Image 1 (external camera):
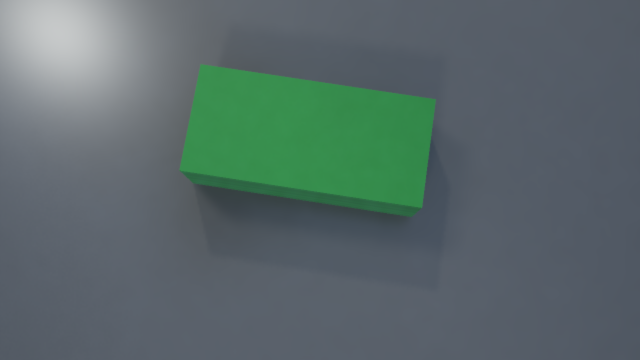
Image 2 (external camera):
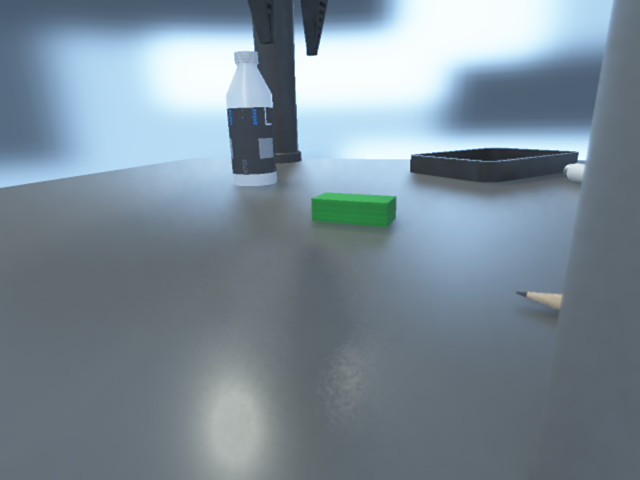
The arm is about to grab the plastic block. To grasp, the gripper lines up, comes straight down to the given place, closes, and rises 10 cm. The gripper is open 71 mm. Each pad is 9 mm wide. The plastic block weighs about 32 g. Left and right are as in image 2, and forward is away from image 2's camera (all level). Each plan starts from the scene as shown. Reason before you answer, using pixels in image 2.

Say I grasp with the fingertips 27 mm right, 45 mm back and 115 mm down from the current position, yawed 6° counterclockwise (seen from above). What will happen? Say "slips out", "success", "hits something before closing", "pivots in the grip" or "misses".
Open fingertips: [311, 194] and [338, 180]
Their height above the table: 25 mm
Way in: clear.
Between the pads: nothing. They close 6 mm short of it.
Answer: misses

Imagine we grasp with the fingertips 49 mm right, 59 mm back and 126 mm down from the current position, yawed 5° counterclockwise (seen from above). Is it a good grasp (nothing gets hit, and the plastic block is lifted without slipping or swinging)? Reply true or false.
Open fingertips: [339, 211] and [364, 194]
Their height above the table: 14 mm
Way in: clear.
The fingers overlap it by 5 mm from their tips.
Width at the pads: 29 mm
Once gripped, the pads press on it head-on.
Weight: about 32 g
Center of mass: [353, 208], 1 mm horizontally from the middle of where it's gripped
The pads can hold that.
Answer: true

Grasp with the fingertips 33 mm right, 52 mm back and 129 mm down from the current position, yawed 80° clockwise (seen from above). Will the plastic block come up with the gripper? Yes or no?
Open fingertips: [294, 203] and [374, 205]
Their height above the table: 11 mm
Way in: a finger hits the plastic block at [376, 195].
Answer: No
